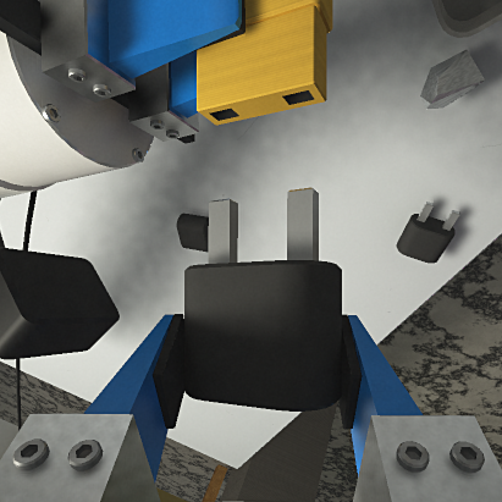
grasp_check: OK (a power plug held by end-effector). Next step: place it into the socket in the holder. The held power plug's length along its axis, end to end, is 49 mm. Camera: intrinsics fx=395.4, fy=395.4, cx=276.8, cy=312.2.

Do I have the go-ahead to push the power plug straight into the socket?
No. Move the power plug 9.0 mm farther from the camera. Then guide it straight in.

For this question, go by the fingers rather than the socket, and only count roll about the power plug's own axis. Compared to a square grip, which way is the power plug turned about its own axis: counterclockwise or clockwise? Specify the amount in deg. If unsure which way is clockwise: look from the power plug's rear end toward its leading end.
counterclockwise, 25.4°
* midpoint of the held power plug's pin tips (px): (261, 196)
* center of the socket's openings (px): (259, 106)
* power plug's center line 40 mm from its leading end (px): (260, 359)
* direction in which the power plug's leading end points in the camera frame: [0.00, -1.00, -0.01]
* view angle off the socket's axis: 63.3°
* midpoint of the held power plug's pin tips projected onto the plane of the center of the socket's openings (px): (261, 88)
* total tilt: 0.0°
